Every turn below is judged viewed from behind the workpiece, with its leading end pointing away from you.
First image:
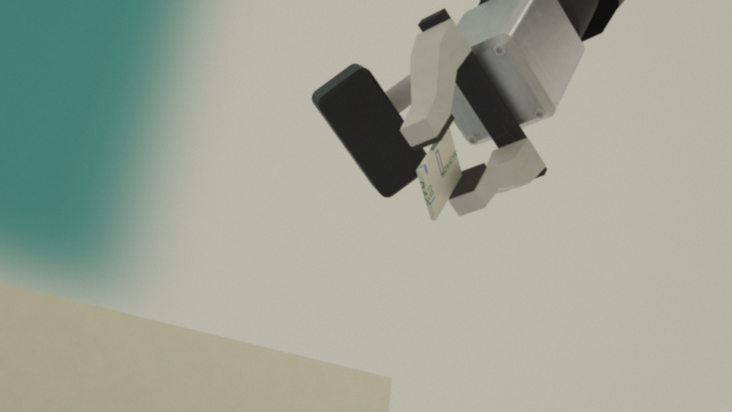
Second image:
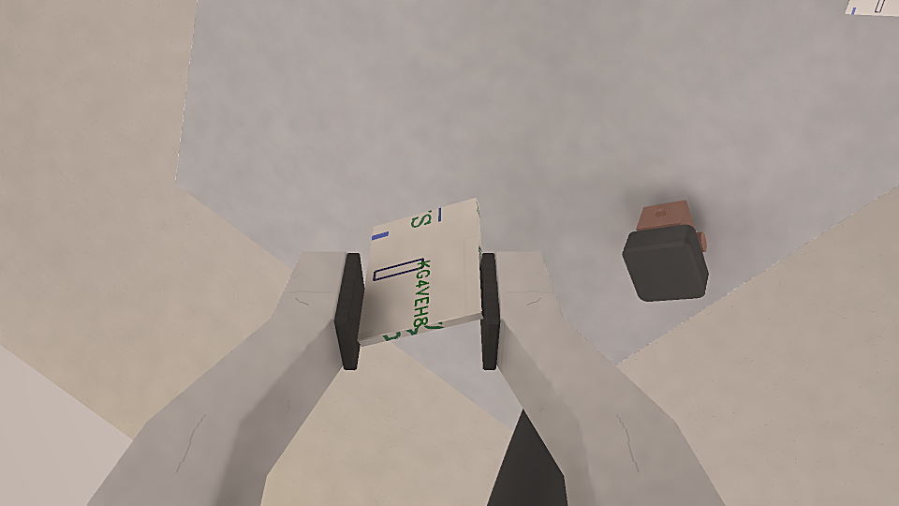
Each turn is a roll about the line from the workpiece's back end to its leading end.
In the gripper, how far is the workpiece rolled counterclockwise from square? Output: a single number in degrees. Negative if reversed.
+20

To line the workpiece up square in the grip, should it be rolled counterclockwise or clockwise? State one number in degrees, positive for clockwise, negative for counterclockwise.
+20
